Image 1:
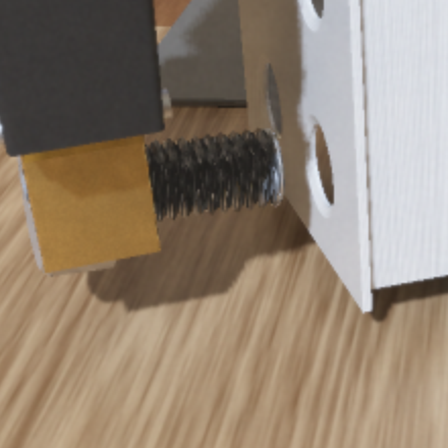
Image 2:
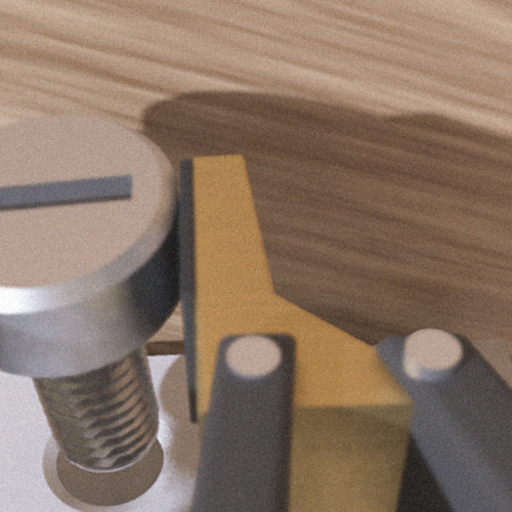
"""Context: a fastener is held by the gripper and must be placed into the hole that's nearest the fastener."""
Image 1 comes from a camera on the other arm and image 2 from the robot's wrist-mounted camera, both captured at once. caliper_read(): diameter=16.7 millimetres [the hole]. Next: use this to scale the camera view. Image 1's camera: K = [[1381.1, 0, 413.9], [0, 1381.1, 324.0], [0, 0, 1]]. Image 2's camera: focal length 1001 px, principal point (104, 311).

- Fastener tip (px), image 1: (273, 166)
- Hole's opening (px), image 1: (318, 166)
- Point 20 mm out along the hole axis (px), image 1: (219, 182)
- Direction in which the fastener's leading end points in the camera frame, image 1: [0.93, -0.16, 0.33]
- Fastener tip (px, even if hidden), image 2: (107, 427)
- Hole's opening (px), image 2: (109, 455)
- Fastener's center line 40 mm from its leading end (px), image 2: (52, 240)
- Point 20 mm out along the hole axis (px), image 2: (90, 374)
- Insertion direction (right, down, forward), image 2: [0.13, 0.67, 0.73]
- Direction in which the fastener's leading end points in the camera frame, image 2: [0.16, 0.63, 0.76]
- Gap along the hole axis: 8.8 mm
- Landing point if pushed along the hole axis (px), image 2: (115, 461)
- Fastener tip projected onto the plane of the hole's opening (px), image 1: (316, 160)
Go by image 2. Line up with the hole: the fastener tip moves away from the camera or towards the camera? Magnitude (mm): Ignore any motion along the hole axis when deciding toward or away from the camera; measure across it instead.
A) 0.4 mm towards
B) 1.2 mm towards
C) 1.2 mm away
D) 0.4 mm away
C
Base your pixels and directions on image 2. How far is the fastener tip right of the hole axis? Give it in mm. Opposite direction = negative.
0.7
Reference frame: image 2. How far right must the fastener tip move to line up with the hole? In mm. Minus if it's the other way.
-0.7
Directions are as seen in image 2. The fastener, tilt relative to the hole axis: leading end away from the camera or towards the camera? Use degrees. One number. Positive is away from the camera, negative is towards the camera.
2
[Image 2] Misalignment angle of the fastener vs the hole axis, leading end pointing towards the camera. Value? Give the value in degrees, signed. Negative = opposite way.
-2
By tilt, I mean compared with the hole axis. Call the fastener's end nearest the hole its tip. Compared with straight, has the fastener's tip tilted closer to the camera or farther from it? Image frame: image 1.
Farther from the camera.
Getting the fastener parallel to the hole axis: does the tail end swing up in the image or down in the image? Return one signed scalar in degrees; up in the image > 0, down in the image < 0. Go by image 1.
-2
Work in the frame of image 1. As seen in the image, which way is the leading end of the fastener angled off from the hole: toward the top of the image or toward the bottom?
bottom
